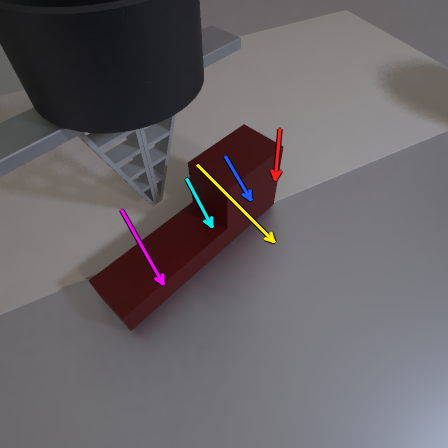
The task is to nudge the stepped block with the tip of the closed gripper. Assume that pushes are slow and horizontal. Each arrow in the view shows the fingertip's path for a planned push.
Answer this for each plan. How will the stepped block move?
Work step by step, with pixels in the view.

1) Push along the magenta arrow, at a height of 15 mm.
Center of mass: [210, 212]
Path: [121, 210] to [163, 283]
Looking along the push, its line passes 44 mm right of the center of mass.
Pushing on the right turns it counterclockwise.
Answer: It slides, and turns counterclockwise by about 25° (seen from above).
